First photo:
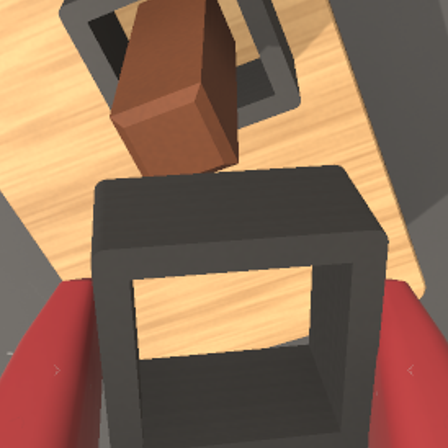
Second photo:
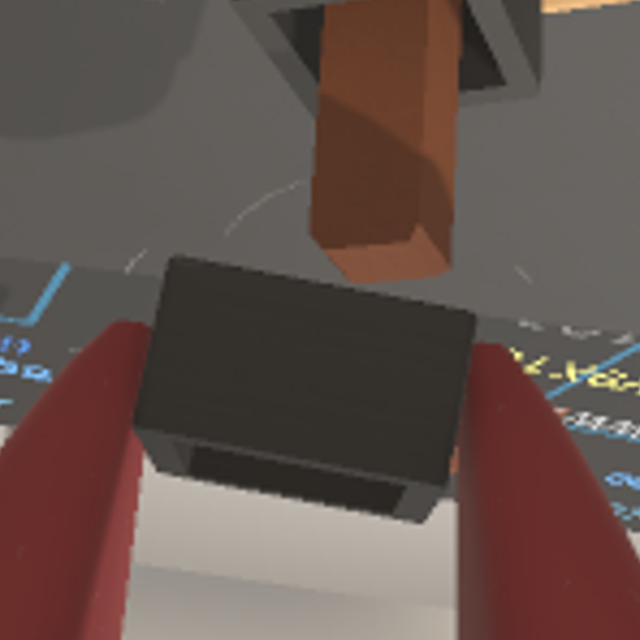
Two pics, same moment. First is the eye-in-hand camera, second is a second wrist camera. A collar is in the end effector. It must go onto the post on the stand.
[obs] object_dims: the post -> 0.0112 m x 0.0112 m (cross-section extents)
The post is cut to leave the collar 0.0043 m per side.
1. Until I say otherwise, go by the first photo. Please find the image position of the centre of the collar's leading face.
[223, 279]

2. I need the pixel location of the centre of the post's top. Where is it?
[174, 146]

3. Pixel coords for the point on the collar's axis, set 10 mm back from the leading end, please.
[236, 332]

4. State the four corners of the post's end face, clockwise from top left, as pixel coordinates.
[123, 128], [194, 101], [224, 164], [156, 188]

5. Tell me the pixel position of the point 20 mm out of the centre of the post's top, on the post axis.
[163, 254]

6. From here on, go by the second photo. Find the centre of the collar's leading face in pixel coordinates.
[321, 320]

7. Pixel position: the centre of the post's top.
[380, 263]

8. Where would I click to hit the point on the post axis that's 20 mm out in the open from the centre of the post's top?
[369, 457]

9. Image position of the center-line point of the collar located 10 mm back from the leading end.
[299, 427]

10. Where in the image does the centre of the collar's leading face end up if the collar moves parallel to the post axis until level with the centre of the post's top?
[328, 213]

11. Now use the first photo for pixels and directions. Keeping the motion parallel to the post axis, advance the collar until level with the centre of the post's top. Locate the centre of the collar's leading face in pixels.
[224, 223]

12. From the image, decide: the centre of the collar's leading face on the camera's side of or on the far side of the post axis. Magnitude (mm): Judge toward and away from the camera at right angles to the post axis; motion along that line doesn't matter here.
far side, 10.2 mm

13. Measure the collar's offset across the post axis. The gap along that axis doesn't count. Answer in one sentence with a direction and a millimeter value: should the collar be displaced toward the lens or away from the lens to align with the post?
It should be displaced 10.2 mm toward the lens.

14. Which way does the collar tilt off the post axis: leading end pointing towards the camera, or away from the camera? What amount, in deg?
away, 8.0°

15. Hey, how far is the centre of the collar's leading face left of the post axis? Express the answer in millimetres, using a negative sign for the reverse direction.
-6.2

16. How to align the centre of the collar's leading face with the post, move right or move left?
left

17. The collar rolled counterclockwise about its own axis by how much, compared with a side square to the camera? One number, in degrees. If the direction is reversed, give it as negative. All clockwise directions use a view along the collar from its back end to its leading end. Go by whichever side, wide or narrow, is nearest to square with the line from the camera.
-10.4

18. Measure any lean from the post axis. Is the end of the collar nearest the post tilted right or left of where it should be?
left

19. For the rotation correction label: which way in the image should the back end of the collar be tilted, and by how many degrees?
Left, 6.7°

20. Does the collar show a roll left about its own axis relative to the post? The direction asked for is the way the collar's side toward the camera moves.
no

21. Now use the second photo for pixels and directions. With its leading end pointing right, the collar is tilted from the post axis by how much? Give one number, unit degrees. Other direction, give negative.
7.4

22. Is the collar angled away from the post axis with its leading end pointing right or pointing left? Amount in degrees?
right, 7.4°
